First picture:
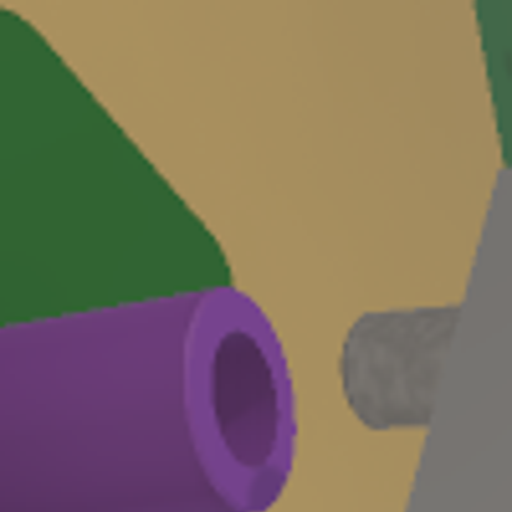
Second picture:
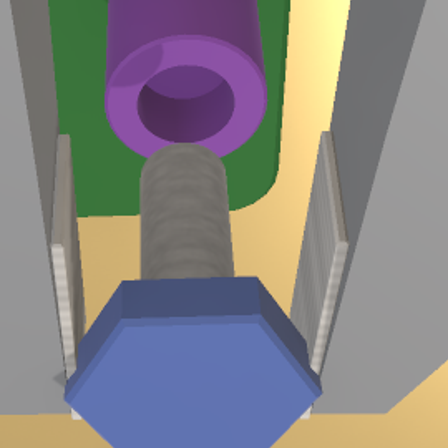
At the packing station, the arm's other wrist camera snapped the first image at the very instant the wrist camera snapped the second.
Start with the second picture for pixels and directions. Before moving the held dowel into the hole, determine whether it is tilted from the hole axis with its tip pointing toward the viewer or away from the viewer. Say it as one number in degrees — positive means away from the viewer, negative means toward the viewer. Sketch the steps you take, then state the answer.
If it were straight, the held dowel would be seen about 42° from end-on
It's seen about 37° from end-on
Its tail end leans 42 - 37 = 5° toward the viewer, so its tip points away from the viewer
Final answer: 5
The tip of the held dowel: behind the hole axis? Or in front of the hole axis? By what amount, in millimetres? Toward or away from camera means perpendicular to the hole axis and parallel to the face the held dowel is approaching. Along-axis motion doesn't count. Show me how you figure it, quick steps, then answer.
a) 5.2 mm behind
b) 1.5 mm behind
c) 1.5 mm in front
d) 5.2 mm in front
The second picture: tip at (183, 173), hole at (185, 105)
The first picture: tip at (362, 371), hole at (246, 399)
Let g be the gap along the axis, d the offset away from the second picture's camera, and s the offset to the right in the second picture
s ≈ -0.6 mm
In the second picture it looks 7.5 mm out along the axis: 0.62 g + 0.78 d = 7.5
In the first picture it looks 9.7 mm out along the axis: 0.89 g + 0.24 d - 0.39 s = 9.7
Solving: g = 10.2 mm, d = 1.5 mm
Final answer: b
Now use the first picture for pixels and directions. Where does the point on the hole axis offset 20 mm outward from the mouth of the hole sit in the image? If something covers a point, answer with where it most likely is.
(469, 364)
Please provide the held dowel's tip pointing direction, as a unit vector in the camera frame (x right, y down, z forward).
[-0.91, 0.08, 0.40]
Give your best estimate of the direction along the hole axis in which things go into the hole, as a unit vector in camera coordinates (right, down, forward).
[-0.92, 0.16, 0.35]
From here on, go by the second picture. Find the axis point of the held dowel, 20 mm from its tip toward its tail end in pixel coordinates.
(187, 294)
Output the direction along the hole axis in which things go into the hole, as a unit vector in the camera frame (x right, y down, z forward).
[0.02, -0.77, 0.64]
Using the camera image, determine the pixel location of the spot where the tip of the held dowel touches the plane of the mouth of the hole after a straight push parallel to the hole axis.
(181, 114)
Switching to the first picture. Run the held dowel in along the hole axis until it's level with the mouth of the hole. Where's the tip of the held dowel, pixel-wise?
(251, 389)
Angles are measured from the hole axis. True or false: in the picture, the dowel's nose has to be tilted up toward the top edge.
False
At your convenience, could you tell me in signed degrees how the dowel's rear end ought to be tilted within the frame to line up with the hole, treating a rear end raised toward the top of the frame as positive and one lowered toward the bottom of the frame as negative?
+4°
